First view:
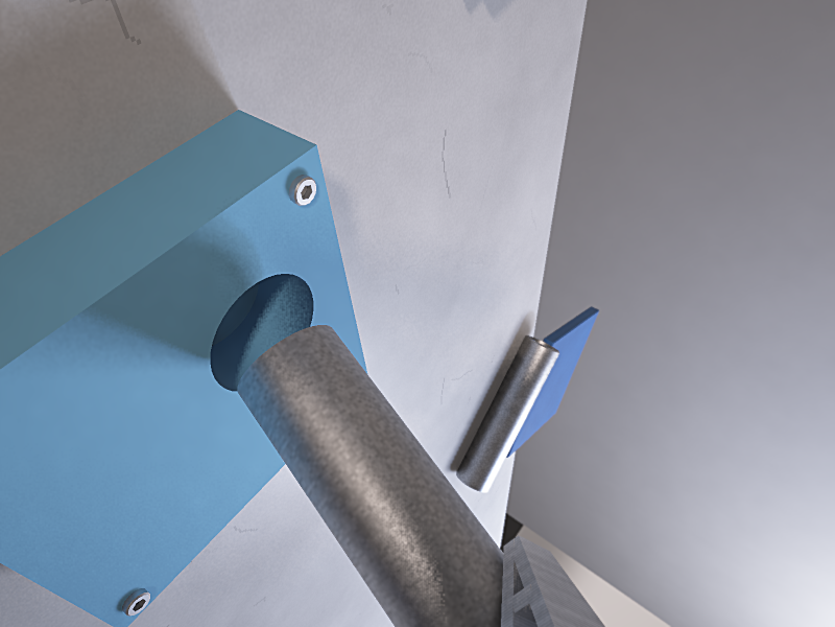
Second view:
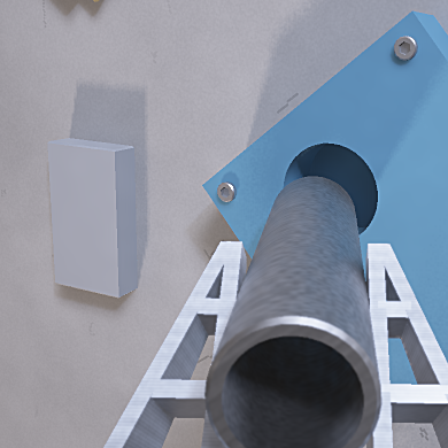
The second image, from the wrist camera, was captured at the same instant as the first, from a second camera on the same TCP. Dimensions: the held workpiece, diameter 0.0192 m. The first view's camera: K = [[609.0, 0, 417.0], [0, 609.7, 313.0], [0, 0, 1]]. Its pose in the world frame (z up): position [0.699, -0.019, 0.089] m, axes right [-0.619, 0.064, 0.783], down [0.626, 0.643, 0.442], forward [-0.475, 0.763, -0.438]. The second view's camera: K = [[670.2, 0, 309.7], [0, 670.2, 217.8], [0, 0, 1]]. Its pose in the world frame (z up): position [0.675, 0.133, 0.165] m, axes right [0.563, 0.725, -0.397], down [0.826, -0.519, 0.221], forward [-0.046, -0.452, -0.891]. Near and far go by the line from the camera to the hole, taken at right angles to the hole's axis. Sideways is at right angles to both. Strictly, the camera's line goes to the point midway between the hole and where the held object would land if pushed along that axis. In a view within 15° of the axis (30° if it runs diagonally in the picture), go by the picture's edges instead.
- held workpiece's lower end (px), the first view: x=287, y=362
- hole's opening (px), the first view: x=265, y=333
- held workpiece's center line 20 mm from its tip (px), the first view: x=354, y=455
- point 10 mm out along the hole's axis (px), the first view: x=303, y=359
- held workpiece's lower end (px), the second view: x=313, y=217
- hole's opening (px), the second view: x=329, y=194
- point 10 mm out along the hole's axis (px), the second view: x=312, y=202
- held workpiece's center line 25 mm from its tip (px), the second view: x=309, y=249
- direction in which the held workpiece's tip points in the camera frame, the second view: [0.03, -0.24, 0.97]
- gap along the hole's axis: 0.0096 m
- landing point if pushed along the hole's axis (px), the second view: x=329, y=209
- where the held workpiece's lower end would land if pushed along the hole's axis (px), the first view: x=250, y=336

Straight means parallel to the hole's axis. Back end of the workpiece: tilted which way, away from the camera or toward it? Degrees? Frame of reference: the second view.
Toward the camera, 19°

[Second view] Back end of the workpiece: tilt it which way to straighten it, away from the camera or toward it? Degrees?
Away from the camera, 19°

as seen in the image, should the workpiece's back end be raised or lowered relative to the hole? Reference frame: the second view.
it should be raised.

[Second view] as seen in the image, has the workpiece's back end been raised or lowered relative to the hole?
it's been lowered.

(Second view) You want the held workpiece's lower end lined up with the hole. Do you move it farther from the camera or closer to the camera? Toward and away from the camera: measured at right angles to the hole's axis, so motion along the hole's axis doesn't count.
closer

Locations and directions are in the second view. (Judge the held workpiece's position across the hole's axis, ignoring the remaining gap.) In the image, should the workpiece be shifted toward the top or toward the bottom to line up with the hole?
Toward the top

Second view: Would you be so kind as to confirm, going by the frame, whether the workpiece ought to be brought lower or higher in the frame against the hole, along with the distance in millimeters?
Higher, 3.2 mm
